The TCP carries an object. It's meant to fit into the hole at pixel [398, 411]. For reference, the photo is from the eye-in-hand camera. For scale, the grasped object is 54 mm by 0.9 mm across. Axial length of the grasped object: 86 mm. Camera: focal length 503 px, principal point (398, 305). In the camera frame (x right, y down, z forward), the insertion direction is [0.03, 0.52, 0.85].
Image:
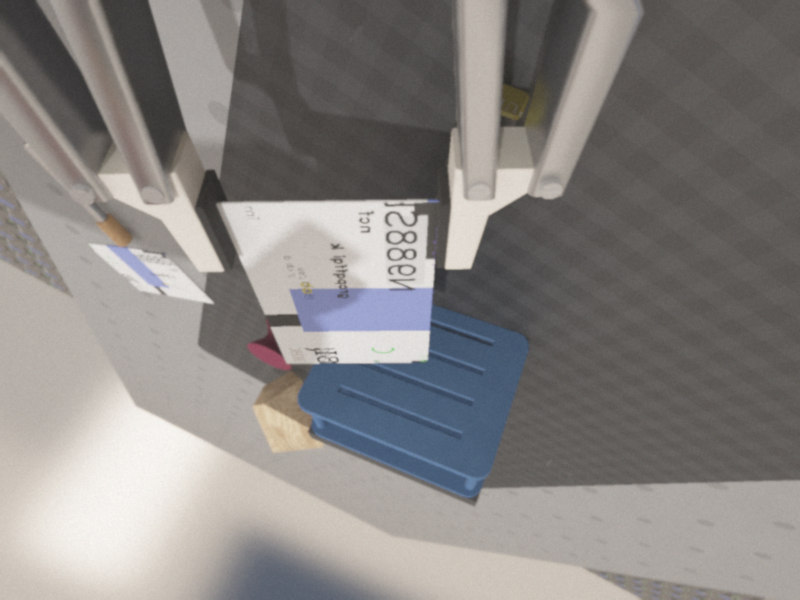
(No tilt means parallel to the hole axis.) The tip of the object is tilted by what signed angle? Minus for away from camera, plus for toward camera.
+2°
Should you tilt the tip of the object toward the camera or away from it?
away
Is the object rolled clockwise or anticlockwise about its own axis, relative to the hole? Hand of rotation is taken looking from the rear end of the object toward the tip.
anticlockwise
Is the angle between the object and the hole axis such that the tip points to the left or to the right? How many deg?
left, 1°
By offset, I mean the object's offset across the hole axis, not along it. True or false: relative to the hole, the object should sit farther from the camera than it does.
False
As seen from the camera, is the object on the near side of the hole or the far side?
far
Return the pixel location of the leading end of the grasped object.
(357, 362)
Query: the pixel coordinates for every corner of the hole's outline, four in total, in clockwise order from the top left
(341, 386), (460, 432), (458, 437), (339, 390)
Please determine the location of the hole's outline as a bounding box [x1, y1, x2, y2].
[339, 386, 460, 437]
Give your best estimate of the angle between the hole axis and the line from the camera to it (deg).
20°
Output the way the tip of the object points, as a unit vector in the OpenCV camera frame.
[0.01, 0.55, 0.84]
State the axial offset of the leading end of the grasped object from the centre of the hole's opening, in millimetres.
28 mm
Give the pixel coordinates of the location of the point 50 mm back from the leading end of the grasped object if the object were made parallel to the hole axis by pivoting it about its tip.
(340, 291)
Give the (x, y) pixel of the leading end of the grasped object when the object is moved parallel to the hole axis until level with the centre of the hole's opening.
(363, 389)
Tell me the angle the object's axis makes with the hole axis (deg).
2°
